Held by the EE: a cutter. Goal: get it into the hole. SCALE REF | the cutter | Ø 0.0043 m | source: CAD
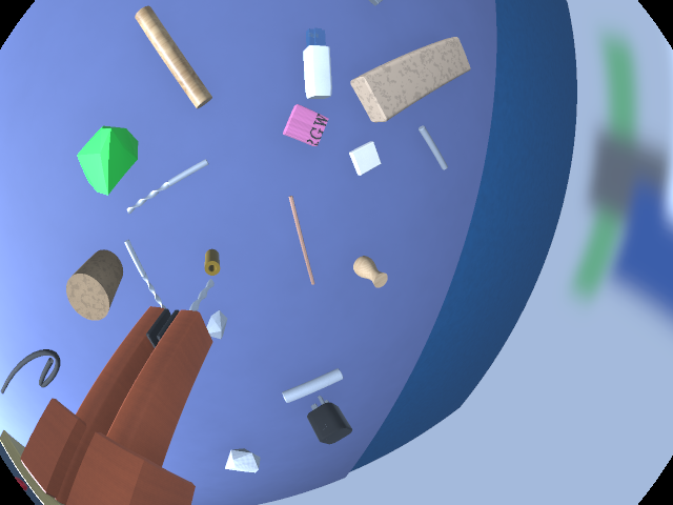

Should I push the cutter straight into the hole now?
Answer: No. Tilt the cutter's tail end 25.6 degrees to the right and 7.2 degrees toward the viewer, pivoting on its leading end. Shift the cutter 1.6 mm away from the viewer. Then slide it straight in.
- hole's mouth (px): (212,268)
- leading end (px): (212,281)
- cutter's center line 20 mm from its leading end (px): (197,303)
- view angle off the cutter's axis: 44.0 degrees
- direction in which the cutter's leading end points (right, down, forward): [0.00, -0.46, 0.89]
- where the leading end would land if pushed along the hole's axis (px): (211,266)
